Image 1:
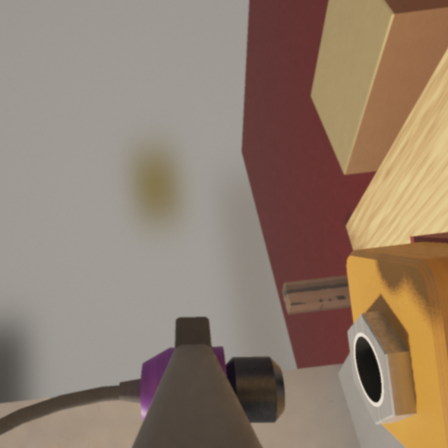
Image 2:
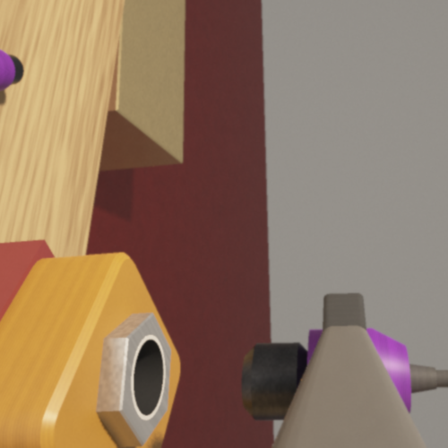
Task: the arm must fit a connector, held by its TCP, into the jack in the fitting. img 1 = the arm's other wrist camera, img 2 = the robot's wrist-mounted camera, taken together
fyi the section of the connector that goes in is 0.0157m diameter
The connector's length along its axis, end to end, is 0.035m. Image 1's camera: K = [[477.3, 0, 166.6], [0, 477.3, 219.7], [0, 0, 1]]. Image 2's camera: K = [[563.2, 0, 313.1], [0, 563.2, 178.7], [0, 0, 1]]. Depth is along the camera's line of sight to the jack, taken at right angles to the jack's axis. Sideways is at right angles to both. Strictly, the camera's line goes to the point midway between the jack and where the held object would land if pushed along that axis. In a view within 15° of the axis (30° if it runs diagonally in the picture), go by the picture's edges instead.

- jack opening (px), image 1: (367, 368)
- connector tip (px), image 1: (280, 388)
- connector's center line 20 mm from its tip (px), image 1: (200, 389)
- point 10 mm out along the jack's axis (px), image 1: (328, 373)
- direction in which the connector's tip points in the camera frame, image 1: [1.00, -0.03, -0.05]
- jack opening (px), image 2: (149, 376)
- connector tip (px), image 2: (246, 381)
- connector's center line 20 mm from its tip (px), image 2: (338, 379)
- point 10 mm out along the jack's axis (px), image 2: (191, 374)
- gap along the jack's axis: 0.0233 m
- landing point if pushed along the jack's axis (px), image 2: (143, 385)
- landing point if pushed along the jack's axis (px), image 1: (373, 378)
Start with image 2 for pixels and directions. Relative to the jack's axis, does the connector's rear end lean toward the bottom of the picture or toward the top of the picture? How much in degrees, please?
2° down
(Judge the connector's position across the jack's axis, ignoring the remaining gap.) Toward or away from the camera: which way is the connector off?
Toward the camera
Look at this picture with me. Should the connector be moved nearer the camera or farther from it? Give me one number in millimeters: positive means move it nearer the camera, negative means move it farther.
-2.9 mm
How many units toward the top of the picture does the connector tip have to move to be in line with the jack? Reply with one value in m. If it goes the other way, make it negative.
0.0019
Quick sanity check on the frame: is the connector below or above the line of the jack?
Below
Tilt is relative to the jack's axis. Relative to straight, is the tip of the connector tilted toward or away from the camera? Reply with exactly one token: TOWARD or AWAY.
TOWARD
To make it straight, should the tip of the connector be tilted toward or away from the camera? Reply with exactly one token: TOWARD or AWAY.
AWAY
